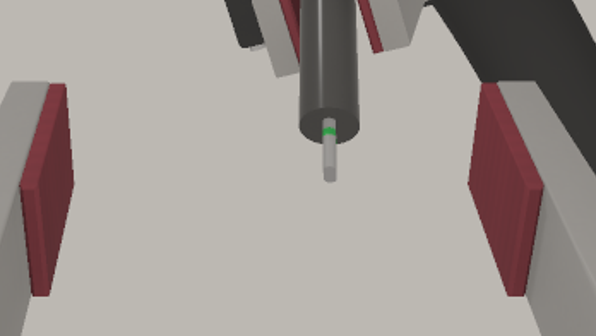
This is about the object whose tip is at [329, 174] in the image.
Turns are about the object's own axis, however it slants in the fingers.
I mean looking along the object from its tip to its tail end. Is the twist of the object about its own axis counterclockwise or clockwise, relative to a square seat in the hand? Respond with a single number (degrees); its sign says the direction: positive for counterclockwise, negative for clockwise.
-16
